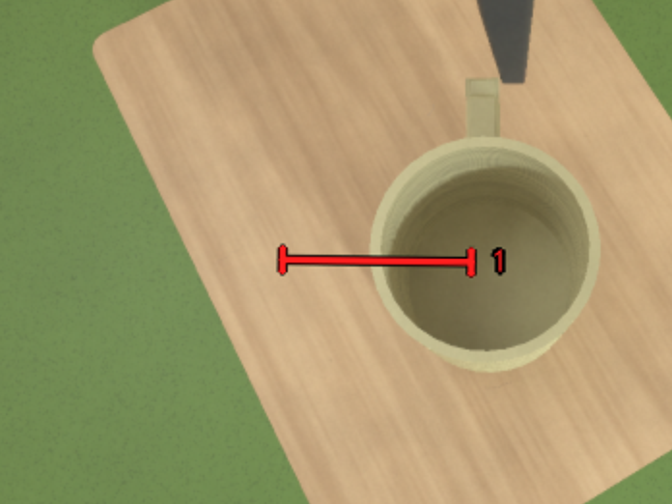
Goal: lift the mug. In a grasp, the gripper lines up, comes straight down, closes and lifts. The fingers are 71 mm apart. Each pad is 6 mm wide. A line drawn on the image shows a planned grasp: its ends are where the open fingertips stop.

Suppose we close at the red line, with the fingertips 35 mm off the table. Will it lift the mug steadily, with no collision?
Yes.
